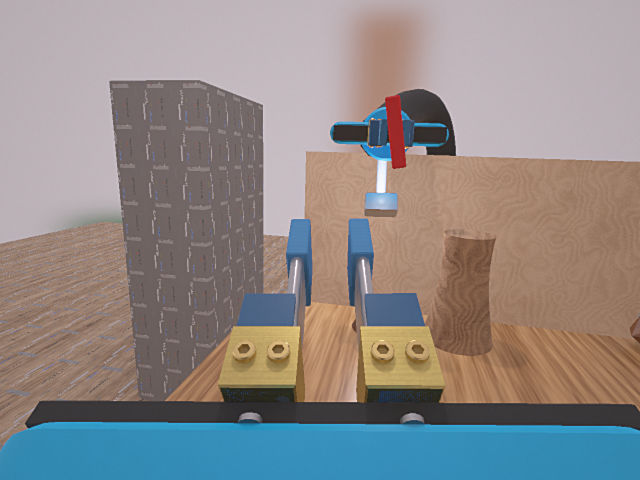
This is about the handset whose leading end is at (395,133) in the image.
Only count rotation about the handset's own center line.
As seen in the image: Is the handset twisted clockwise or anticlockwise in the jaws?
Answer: Anticlockwise
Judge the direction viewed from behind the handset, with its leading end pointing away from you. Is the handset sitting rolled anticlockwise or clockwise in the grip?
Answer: Clockwise
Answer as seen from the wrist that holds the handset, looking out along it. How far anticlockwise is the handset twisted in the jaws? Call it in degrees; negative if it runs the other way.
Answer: -10
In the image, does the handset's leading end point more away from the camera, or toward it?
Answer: Toward
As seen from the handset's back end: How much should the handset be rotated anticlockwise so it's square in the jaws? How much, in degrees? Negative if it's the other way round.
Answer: 10
